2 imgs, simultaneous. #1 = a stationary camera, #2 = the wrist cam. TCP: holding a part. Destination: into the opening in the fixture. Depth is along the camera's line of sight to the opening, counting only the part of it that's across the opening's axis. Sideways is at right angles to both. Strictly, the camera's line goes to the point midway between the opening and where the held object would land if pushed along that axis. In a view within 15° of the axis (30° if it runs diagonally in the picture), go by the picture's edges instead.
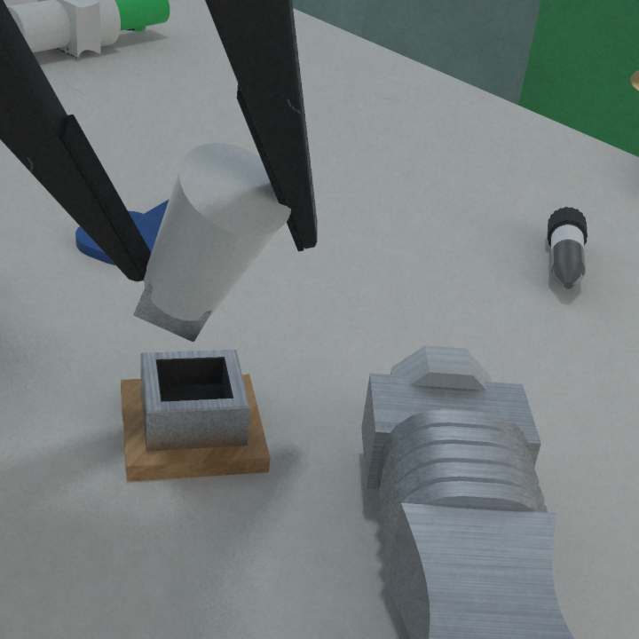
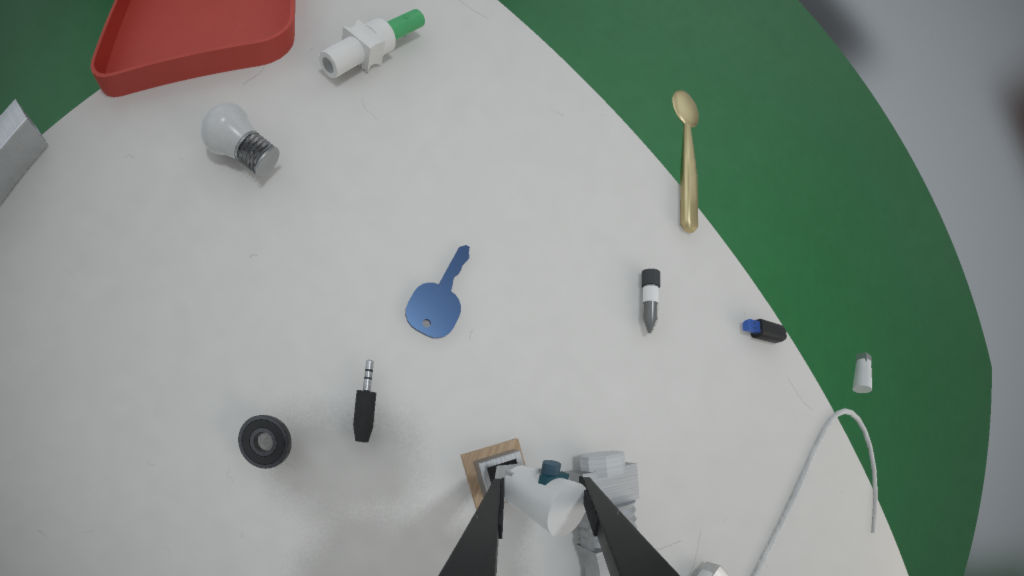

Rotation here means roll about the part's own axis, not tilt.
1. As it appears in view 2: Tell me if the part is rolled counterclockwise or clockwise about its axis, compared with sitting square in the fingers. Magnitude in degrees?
12° clockwise
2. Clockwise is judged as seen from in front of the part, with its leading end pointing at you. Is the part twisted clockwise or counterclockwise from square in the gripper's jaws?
Counterclockwise
